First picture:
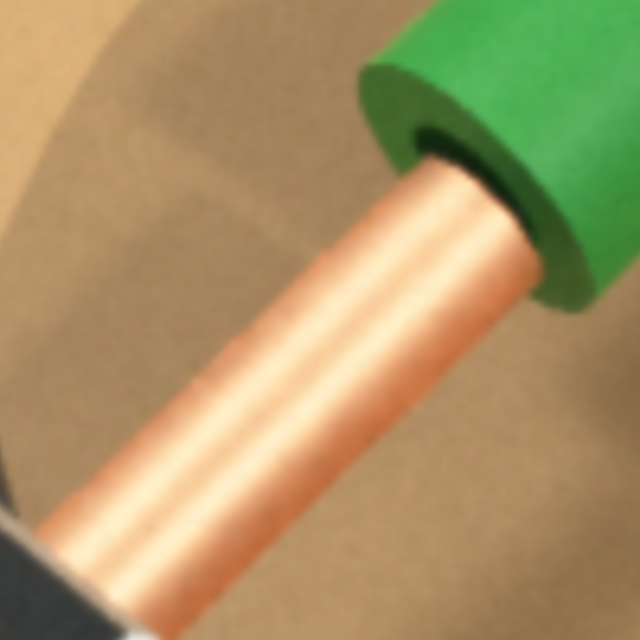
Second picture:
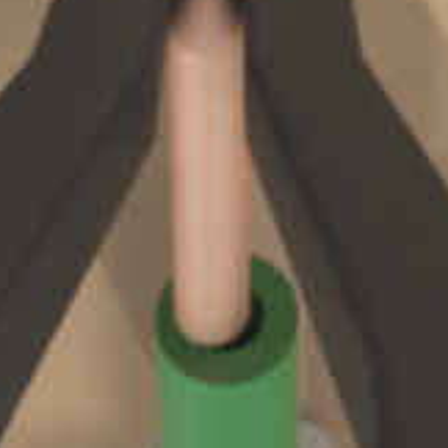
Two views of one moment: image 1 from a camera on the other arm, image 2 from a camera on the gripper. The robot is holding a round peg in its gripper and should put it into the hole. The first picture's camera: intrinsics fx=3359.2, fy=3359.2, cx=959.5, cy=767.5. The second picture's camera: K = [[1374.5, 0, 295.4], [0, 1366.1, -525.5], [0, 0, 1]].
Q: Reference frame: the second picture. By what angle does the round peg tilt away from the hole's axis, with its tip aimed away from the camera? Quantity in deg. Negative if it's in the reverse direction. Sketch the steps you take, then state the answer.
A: Tip at [212, 310]
30 mm back along its center line: [210, 121]
If it were straight, that would be at [206, 131]
The difference has a component of 10.2 px away from the camera
At about 7.0 px/mm, that's 10.2 / 7.0 = 1.5 mm
Its back end leans asin(1.5 / 30) = 3° that way, so its tip points towards the camera
Final answer: -3

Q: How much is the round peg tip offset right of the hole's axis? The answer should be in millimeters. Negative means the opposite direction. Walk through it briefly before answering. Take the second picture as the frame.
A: Tip at [212, 310], hole at [227, 315]
Gap along the axis ≈ 1.3 mm
Pushed straight in, it lands at [212, 317]
Its miss has a component of 14.9 px left
Scale that way ≈ 8.08 px/mm
Offset = 14.9 / 8.08 = 1.8 mm
Final answer: -1.8

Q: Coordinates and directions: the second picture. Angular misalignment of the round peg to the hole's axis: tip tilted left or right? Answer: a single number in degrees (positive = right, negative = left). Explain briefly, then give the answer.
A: Tip at [212, 310]
30 mm back along its center line: [210, 121]
If it were straight, that would be at [206, 131]
The difference has a component of 4.6 px right
At about 8.65 px/mm, that's 4.6 / 8.65 = 0.5 mm
Its back end leans asin(0.5 / 30) = 1° that way, so its tip points left
Final answer: -1

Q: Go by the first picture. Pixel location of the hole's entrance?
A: [475, 190]

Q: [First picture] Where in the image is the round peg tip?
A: [482, 220]

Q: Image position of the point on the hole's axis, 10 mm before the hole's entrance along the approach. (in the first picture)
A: [349, 309]

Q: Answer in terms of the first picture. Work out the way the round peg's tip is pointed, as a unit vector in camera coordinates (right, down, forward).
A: [0.65, -0.71, 0.25]

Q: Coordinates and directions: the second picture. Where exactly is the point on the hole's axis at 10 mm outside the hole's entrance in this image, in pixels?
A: [225, 258]

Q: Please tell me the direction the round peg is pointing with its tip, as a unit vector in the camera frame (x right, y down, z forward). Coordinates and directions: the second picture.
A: [-0.01, 0.94, 0.33]

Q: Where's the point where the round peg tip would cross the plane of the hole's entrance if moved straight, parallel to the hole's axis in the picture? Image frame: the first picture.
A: [498, 205]
